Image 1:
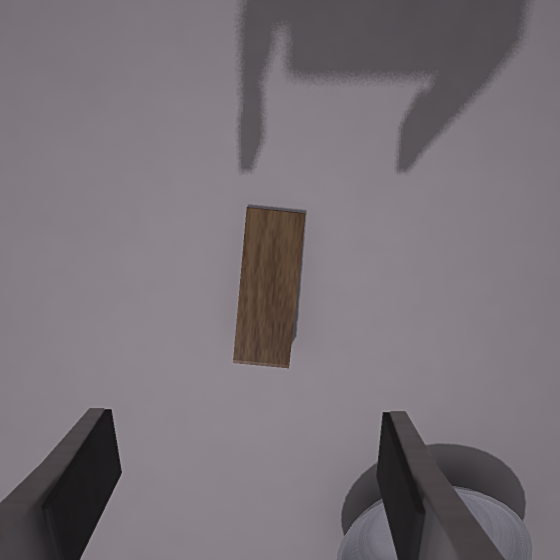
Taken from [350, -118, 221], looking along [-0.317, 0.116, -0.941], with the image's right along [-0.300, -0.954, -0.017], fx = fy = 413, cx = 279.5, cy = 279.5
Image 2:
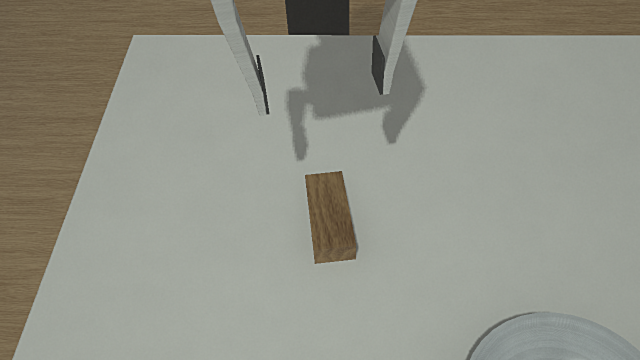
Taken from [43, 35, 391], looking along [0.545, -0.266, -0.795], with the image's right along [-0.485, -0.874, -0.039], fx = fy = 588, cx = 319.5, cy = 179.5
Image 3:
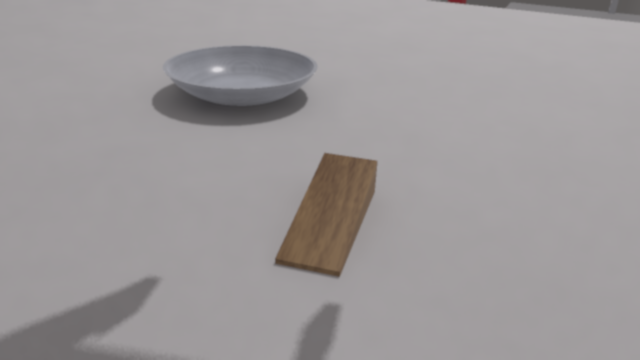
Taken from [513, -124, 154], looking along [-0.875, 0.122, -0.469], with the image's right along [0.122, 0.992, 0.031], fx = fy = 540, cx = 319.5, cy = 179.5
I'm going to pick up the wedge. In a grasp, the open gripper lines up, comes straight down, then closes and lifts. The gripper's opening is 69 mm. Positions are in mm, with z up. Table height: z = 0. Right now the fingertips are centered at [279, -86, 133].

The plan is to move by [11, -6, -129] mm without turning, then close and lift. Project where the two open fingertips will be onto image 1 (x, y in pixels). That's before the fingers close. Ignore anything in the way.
[209, 257] and [335, 258]

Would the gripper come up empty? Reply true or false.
false
